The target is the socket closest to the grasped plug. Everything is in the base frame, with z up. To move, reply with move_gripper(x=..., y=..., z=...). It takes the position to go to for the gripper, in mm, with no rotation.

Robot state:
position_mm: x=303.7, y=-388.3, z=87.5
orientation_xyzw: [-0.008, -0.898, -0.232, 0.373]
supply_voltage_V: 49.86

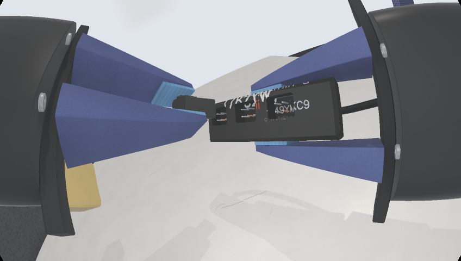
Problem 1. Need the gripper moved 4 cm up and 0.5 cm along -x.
move_gripper(x=298.7, y=-388.3, z=127.5)
